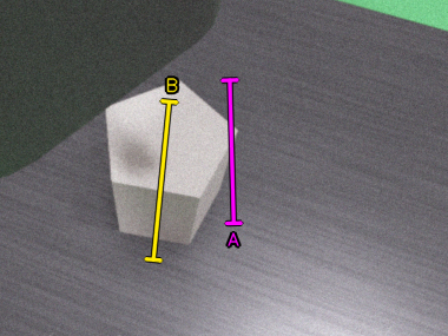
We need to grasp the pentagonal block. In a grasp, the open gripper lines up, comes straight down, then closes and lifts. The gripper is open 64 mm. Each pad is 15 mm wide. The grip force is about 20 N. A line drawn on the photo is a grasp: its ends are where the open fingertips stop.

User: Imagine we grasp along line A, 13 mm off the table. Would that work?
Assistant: No.
